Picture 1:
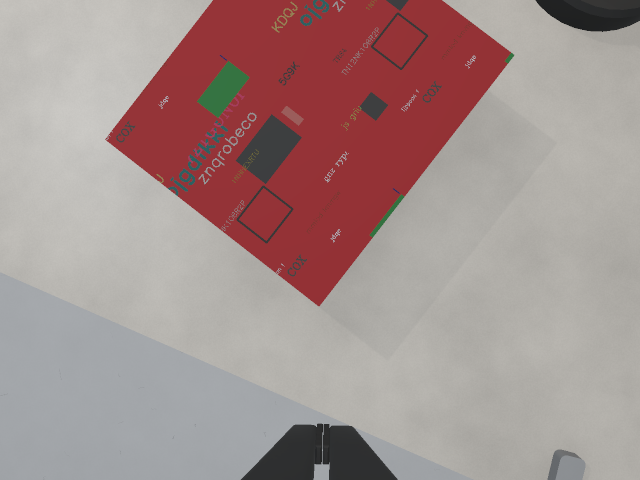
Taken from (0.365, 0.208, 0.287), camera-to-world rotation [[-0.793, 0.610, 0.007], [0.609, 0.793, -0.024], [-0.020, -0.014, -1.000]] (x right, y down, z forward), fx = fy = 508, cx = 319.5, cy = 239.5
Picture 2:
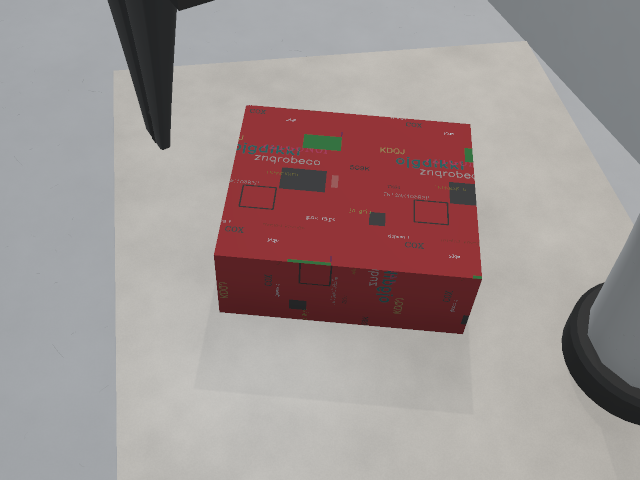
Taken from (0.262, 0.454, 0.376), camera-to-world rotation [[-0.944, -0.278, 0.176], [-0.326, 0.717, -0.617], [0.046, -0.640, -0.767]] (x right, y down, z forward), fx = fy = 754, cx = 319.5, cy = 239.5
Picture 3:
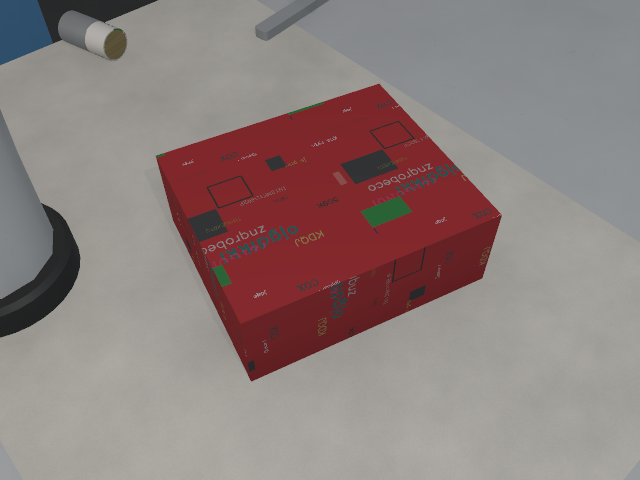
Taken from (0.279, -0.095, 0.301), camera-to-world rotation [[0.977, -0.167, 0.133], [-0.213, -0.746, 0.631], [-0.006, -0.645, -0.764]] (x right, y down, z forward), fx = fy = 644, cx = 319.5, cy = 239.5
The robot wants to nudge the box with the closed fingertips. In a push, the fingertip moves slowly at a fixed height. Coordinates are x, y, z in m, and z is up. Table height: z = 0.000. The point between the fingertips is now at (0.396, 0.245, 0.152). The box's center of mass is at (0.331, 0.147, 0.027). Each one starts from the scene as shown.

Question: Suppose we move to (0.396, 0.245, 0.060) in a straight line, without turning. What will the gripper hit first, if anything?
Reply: Nothing

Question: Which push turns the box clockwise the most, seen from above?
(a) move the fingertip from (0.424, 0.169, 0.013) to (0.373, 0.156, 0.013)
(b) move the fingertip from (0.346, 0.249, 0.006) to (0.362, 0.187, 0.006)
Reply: (b)

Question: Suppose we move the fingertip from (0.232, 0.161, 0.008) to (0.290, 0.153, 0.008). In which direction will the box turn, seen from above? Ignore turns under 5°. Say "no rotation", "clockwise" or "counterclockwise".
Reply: no rotation

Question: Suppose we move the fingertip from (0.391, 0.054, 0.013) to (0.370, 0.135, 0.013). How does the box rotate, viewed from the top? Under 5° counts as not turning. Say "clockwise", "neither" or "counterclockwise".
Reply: counterclockwise

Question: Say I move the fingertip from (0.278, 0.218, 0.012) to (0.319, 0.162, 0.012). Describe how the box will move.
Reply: It slides along with almost no turn.

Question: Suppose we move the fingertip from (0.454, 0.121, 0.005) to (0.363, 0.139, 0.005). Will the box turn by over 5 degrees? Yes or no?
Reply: No
